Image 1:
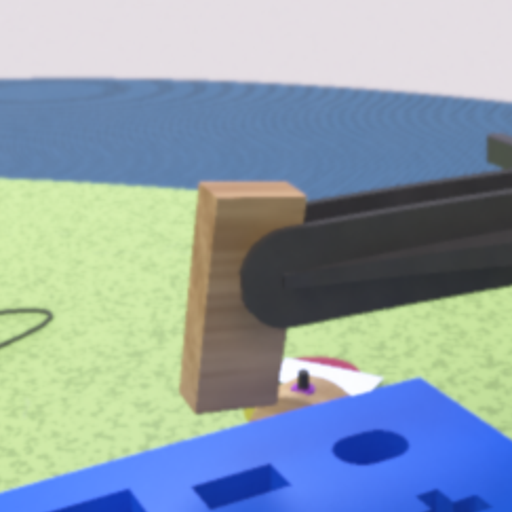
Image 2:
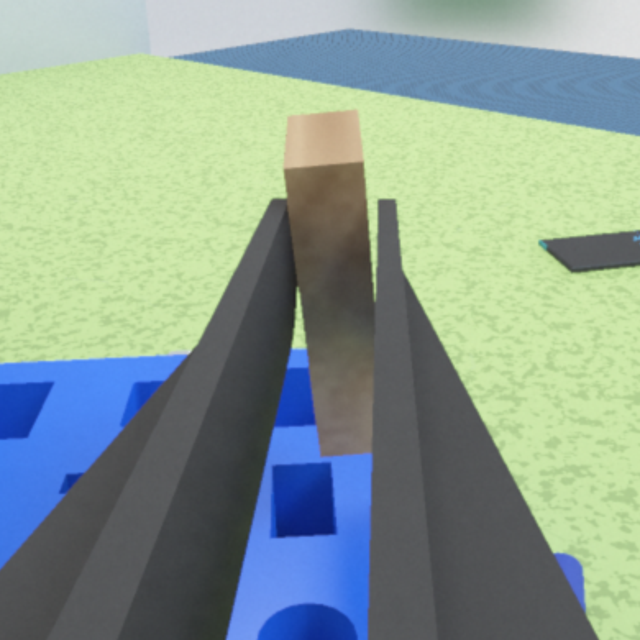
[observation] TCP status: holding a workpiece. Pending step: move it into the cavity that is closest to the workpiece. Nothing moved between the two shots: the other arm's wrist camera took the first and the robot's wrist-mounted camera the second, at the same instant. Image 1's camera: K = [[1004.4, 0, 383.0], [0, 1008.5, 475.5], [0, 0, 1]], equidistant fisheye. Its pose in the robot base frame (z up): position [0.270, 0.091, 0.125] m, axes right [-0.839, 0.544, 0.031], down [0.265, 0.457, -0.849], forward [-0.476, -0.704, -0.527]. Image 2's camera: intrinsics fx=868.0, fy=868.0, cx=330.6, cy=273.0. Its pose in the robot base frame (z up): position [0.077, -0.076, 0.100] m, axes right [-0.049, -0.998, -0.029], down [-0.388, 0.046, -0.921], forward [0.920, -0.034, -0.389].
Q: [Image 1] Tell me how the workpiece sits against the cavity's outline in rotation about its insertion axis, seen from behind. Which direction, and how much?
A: Clockwise, 3 degrees
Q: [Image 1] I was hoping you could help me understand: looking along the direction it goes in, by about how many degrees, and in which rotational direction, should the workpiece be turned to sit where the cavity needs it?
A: 3° counterclockwise
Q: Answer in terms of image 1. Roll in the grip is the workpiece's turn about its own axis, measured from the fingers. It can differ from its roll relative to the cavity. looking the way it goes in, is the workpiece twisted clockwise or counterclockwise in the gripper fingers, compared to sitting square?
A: counterclockwise
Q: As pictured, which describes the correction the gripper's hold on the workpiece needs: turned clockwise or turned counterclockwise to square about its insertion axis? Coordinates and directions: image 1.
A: It needs to be turned clockwise.
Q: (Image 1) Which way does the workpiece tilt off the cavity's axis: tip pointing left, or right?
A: left
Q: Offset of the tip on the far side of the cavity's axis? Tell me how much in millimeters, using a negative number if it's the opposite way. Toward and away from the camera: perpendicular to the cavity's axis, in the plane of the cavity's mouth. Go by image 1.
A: 8.2
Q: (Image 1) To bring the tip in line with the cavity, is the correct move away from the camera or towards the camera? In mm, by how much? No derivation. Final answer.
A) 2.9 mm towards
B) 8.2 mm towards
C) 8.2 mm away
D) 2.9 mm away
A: B
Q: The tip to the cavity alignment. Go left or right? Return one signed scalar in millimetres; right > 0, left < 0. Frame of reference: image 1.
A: 1.9
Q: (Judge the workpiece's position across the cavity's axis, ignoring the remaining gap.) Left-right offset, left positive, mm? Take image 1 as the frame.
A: 1.9 mm
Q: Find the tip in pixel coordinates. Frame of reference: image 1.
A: (227, 399)
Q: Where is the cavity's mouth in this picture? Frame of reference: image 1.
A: (241, 485)
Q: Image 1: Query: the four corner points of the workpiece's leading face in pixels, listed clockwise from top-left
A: (178, 393), (258, 384), (277, 405), (195, 415)
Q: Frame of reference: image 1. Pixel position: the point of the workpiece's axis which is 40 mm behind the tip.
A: (249, 218)
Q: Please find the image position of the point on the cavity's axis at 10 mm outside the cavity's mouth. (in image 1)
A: (239, 445)
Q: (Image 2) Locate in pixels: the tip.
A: (351, 414)
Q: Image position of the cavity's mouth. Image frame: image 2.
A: (302, 497)
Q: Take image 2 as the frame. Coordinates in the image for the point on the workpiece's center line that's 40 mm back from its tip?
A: (327, 179)
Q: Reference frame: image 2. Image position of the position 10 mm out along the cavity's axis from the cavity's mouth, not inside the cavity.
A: (300, 446)
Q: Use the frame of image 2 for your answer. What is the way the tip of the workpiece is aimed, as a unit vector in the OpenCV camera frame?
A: [0.09, 0.86, 0.50]
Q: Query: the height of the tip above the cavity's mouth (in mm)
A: 16.6 mm
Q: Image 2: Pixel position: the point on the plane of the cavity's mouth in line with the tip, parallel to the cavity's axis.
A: (353, 501)
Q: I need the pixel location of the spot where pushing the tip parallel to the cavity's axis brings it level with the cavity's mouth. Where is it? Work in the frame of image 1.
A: (231, 466)
